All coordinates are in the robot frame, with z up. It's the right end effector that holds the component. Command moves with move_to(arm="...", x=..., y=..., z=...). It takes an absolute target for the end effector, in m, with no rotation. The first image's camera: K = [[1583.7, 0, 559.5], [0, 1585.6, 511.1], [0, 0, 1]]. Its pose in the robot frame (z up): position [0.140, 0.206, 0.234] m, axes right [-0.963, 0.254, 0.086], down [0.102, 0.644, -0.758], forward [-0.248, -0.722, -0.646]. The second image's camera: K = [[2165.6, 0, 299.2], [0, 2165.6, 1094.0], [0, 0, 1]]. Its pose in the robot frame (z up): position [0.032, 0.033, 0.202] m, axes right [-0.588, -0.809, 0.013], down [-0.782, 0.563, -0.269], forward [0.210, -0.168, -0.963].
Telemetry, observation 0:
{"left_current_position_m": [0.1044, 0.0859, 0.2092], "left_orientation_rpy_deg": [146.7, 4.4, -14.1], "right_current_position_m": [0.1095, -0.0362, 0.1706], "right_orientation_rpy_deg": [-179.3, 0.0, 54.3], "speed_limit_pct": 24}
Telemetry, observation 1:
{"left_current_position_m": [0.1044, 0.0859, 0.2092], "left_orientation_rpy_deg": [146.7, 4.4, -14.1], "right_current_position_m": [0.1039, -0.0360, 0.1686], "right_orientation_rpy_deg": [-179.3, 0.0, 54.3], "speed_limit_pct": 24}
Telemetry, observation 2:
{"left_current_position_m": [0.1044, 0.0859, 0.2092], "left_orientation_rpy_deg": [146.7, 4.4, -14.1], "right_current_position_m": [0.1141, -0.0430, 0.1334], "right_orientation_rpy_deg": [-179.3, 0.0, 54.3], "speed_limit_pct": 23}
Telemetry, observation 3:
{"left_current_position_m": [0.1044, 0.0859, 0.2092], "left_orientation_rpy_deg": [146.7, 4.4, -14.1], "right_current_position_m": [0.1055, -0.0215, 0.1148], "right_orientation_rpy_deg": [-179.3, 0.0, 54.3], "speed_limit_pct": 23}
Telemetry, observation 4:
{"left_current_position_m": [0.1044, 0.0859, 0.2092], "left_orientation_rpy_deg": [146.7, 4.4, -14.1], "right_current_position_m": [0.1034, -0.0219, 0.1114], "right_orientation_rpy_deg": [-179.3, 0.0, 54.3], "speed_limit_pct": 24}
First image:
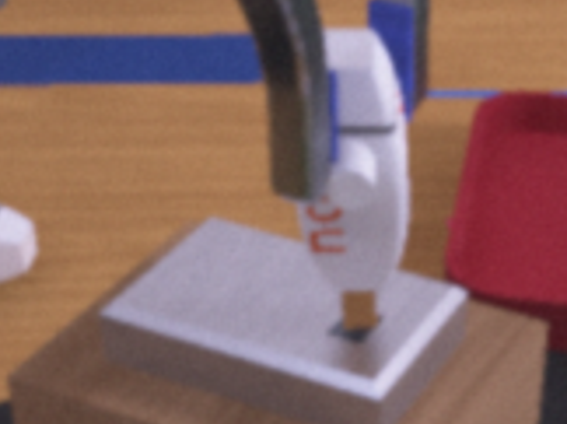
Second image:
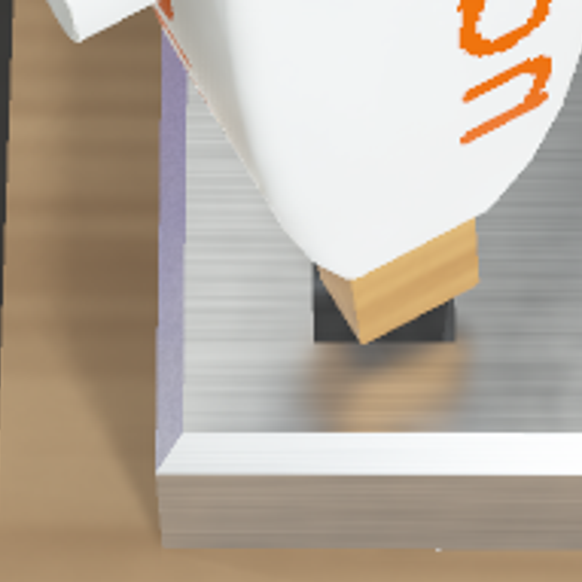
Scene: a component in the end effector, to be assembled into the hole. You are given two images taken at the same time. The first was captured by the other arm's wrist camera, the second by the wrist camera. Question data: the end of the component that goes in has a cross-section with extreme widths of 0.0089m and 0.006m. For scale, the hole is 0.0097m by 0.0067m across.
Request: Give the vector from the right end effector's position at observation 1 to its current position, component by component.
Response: [-0.0005, 0.0141, -0.0572]
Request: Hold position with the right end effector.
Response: move_to(arm="right", x=0.1034, y=-0.0219, z=0.1114)
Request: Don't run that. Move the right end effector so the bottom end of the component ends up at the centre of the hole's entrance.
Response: move_to(arm="right", x=0.1043, y=-0.0213, z=0.1091)
